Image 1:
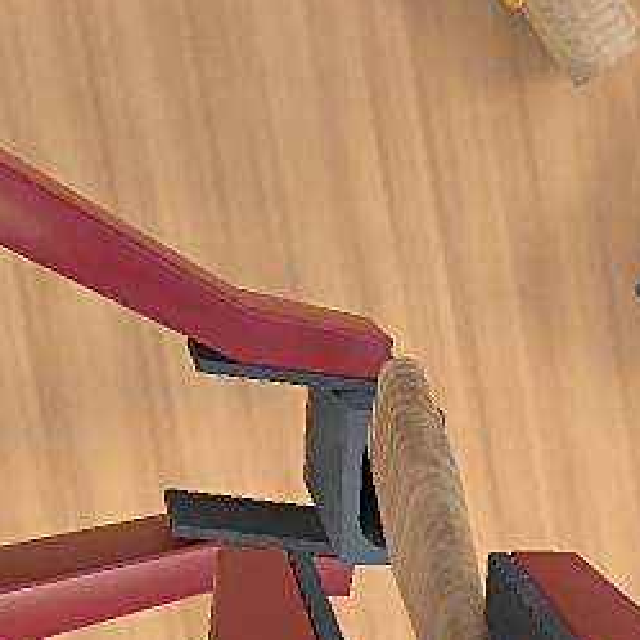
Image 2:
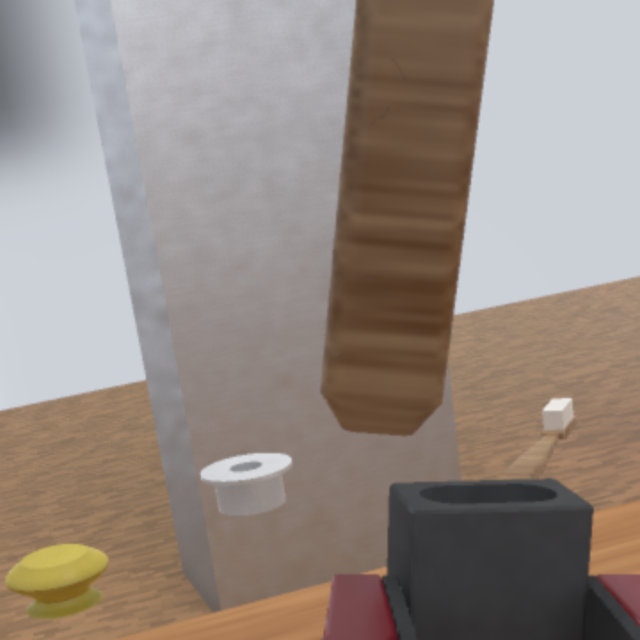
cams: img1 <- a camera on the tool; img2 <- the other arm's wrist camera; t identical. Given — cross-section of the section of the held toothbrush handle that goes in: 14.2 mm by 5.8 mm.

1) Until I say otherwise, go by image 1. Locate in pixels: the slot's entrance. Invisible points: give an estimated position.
(391, 489)
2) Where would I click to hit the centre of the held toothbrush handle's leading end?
(393, 401)
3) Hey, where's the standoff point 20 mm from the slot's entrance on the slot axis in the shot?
(418, 532)
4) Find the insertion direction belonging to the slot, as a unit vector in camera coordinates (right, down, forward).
[0.00, -0.24, 0.97]
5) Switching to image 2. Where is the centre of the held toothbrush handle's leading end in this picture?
(377, 429)
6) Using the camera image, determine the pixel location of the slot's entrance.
(488, 493)
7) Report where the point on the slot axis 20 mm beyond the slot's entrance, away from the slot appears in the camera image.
(496, 327)
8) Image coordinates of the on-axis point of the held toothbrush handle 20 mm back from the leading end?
(396, 256)
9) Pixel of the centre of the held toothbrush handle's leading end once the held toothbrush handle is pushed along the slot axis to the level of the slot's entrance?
(375, 501)
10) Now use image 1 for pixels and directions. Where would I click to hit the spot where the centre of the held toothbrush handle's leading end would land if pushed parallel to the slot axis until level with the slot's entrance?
(382, 387)
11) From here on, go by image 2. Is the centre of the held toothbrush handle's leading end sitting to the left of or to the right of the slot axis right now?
left
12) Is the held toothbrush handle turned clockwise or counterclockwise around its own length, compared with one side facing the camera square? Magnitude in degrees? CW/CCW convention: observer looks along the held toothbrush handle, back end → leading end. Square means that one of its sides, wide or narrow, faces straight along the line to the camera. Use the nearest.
5.6° counterclockwise
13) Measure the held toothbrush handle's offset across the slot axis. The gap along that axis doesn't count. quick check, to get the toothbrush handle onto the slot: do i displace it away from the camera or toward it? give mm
away from the camera, 6 mm
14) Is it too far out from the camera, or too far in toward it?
Too far in toward the camera, 6 mm.
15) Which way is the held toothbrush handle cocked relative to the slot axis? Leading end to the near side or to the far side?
far side
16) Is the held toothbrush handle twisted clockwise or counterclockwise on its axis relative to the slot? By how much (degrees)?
7.4° clockwise
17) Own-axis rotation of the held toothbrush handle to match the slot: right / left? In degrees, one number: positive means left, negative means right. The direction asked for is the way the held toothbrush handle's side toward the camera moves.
-7.4
